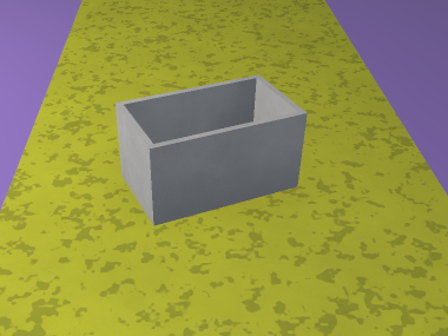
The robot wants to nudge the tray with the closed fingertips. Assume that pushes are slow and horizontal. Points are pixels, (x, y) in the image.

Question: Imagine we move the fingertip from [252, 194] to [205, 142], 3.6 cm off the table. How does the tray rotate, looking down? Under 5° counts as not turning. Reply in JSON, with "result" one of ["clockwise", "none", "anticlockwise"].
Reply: {"result": "clockwise"}
